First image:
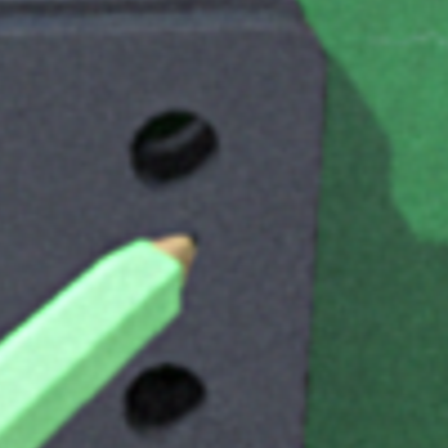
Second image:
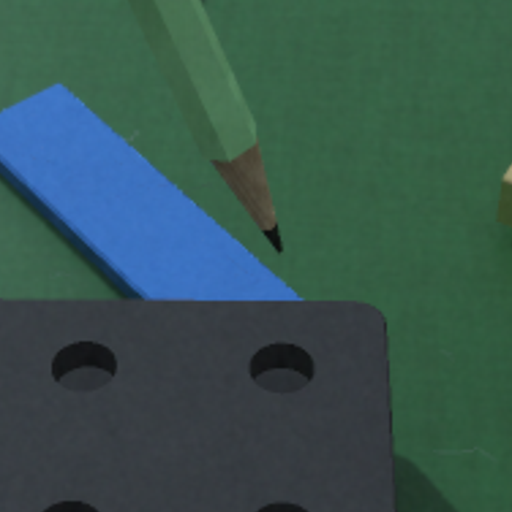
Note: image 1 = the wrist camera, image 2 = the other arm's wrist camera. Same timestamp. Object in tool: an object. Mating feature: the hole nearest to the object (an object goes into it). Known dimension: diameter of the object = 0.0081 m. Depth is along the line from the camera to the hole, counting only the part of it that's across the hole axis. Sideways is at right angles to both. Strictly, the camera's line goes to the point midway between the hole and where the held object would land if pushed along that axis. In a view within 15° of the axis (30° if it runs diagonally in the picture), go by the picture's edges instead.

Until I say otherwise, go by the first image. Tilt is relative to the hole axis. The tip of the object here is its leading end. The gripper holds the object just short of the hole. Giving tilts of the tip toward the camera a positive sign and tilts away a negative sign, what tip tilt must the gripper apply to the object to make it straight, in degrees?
+12.6°
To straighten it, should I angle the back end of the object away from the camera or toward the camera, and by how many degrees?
Away from the camera, 12.6 degrees
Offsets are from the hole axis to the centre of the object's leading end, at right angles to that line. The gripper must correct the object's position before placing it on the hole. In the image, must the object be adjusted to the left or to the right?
To the right
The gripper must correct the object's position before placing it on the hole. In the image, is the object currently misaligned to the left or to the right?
To the left
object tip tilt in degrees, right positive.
17.0
